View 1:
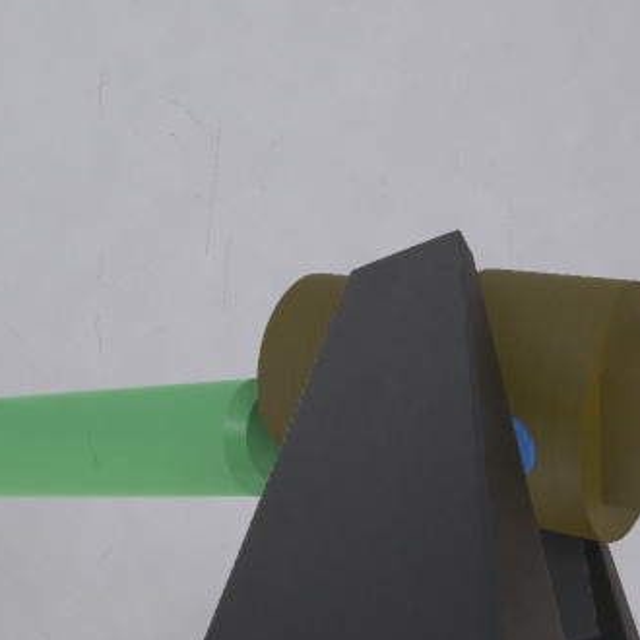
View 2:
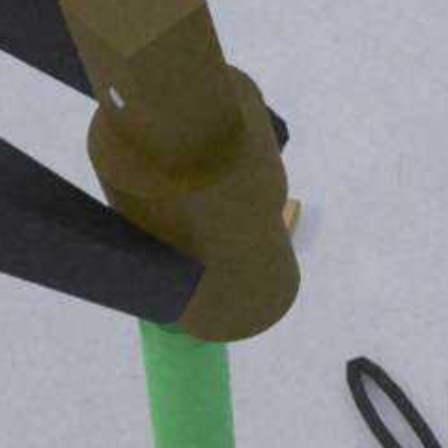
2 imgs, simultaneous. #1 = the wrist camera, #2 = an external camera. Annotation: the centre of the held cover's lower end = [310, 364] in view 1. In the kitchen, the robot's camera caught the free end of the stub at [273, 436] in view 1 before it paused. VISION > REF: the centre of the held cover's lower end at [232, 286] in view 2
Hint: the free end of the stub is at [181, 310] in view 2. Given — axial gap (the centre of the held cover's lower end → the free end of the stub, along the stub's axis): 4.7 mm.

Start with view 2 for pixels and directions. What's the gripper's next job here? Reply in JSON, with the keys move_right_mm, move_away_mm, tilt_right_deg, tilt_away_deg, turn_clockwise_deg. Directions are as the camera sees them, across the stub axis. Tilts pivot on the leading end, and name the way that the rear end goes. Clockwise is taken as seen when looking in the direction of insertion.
{"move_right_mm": -9.2, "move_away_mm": 0.0, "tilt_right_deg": 10, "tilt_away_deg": 5, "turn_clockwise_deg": 0}
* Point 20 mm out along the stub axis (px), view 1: [407, 431]
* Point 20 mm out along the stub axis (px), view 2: [172, 228]
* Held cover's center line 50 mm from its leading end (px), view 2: [163, 91]
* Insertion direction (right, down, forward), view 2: [0.06, 0.68, 0.74]
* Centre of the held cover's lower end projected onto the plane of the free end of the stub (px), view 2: [234, 305]
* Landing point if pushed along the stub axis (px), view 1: [281, 366]
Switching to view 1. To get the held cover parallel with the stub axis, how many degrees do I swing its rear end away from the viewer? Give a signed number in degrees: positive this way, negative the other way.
-2
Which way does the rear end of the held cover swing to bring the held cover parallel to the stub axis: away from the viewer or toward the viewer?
Toward
